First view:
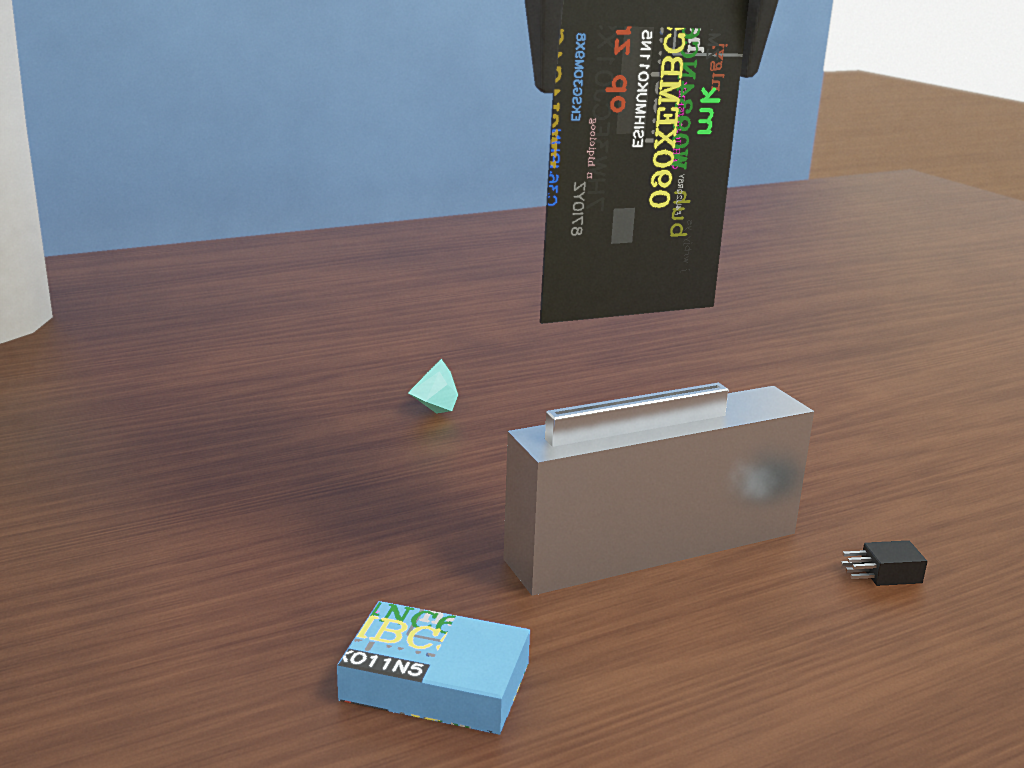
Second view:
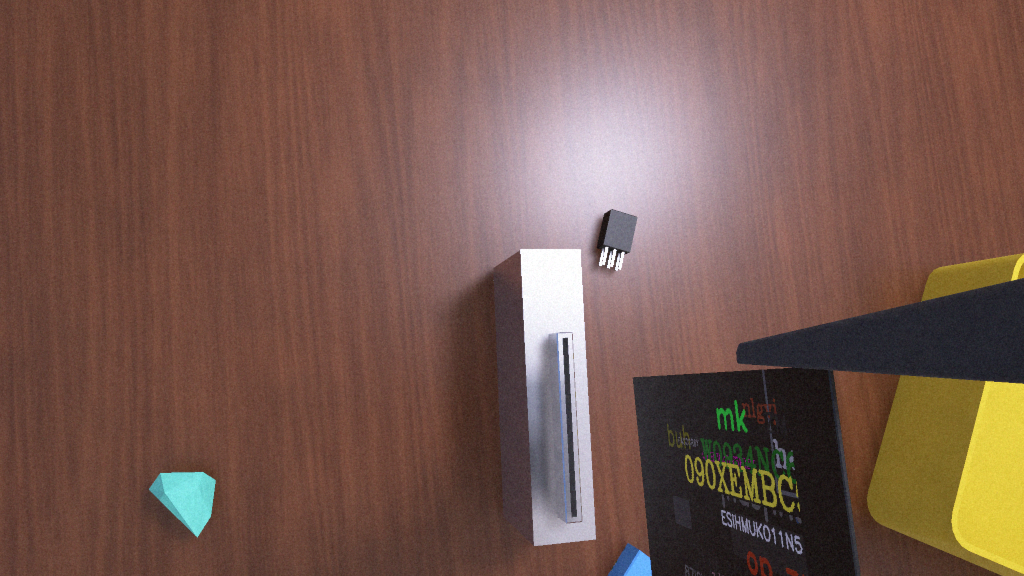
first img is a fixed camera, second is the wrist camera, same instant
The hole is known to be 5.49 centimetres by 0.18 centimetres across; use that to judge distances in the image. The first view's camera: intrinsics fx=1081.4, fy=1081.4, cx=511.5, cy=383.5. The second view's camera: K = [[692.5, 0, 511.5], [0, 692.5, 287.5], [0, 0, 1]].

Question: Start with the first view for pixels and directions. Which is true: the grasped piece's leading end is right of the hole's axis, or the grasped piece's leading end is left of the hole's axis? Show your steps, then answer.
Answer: Tip at (629, 314), hole at (640, 399)
Gap along the axis ≈ 31.2 mm
Pushed straight in, it lands at (621, 419)
Its miss has a component of 16.8 px left
Scale that way ≈ 3.52 px/mm
Offset = 16.8 / 3.52 = 4.8 mm
=> left
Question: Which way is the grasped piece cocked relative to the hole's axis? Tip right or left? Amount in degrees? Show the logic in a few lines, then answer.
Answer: Tip at (629, 314)
50 mm back along its center line: (646, 124)
If it were straight, that would be at (645, 126)
The difference has a component of 1.2 px right
At about 4.01 px/mm, that's 1.2 / 4.01 = 0.3 mm
Its tail end leans asin(0.3 / 50) = 0° that way
=> 0°
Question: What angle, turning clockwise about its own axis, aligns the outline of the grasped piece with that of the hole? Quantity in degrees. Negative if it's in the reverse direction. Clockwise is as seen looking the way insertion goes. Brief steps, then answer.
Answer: Across its tip, its midline runs from (545, 323) to (708, 307)
Matched to the hole, that would run from (544, 322) to (709, 307)
So it's rolled about 1° counterclockwise
=> 1
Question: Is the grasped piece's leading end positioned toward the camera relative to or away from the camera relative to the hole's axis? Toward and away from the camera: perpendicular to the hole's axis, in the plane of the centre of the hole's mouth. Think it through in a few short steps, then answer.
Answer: The first view: tip at (629, 314), hole at (640, 399)
The second view: tip at (643, 478), hole at (569, 426)
Let g be the gap along the axis, d the offset away from the first view's camera, and s the offset to the right in the first view
s ≈ -4.8 mm
In the first view it looks 22.3 mm out along the axis: 0.91 g + 0.41 d = 22.3
In the second view it looks 22.5 mm out along the axis: 0.32 g - 0.92 d + 0.23 s = 22.5
Solving: g = 31.2 mm, d = -14.8 mm
=> toward
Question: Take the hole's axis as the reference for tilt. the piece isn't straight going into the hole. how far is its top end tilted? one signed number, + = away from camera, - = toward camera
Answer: +4°
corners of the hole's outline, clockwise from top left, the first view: (556, 411), (715, 385), (719, 387), (558, 414)
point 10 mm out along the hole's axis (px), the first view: (642, 367)
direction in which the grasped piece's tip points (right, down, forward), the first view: [-0.05, 0.94, 0.35]
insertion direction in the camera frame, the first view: [-0.03, 0.91, 0.40]
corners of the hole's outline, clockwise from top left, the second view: (562, 339), (567, 339), (577, 514), (571, 515)
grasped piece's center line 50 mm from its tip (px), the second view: (735, 508)
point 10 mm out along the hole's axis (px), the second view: (580, 429)
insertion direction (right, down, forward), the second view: [-0.23, 0.11, 0.97]
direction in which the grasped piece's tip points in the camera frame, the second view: [-0.18, 0.15, 0.97]
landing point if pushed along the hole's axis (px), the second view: (602, 462)
